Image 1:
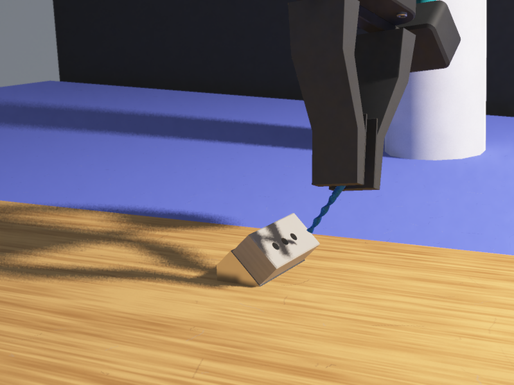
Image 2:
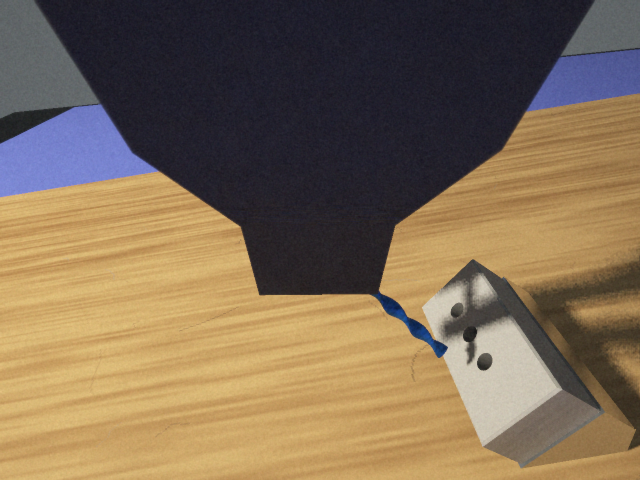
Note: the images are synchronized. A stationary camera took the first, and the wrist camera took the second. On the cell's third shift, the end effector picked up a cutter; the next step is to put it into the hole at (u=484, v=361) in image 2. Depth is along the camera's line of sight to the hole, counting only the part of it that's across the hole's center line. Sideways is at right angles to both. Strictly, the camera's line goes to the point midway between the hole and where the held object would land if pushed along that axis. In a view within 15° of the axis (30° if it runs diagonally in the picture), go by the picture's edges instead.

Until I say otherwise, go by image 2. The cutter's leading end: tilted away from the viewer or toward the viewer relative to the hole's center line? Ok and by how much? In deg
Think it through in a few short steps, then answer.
If it were straight, the cutter would be seen about 48° from end-on
It's seen about 56° from end-on
Its back end leans 56 - 48 = 8° away from the viewer, so its leading end points toward the viewer
Answer: Toward, 8°

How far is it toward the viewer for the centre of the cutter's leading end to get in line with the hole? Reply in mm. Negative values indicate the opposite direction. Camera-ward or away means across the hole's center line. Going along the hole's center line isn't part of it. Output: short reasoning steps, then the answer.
Image 2: leading end at (442, 352), hole at (484, 361)
Image 1: leading end at (309, 231), hole at (293, 236)
Let g be the gap along the axis, d the offset away from image 2's camera, and s the offset downward in image 2
s ≈ 2.7 mm
In image 2 it looks 8.6 mm out along the axis: 0.68 g + 0.73 d - 0.01 s = 8.6
In image 1 it looks 7.2 mm out along the axis: 0.85 g - 0.49 d + 0.18 s = 7.2
Solving: g = 9.6 mm, d = 2.9 mm
Answer: 2.9

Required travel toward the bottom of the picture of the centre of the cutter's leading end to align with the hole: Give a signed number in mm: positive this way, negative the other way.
-2.7

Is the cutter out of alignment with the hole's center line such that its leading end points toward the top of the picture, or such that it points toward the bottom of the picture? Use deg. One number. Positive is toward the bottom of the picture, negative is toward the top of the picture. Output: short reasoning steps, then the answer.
Leading end at (442, 352)
20 mm back along its center line: (381, 298)
If it were straight, that would be at (377, 317)
The difference has a component of 18.4 px toward the top of the picture
At about 4.67 px/mm, that's 18.4 / 4.67 = 3.9 mm
Its back end leans asin(3.9 / 20) = 11° that way, so its leading end points toward the bottom of the picture
Answer: 11

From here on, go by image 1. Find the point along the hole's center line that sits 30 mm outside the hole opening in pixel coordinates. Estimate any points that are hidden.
(332, 198)

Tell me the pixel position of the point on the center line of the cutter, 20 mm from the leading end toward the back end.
(327, 205)

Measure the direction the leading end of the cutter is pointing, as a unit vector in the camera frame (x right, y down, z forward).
[-0.40, 0.64, 0.66]

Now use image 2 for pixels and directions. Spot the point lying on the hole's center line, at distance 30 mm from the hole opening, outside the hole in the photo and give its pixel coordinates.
(388, 308)

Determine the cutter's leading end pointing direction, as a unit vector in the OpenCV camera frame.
[0.73, 0.64, 0.23]

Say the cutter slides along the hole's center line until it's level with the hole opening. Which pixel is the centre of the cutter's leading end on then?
(470, 367)

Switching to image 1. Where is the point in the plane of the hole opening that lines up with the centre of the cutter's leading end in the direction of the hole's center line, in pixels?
(297, 243)
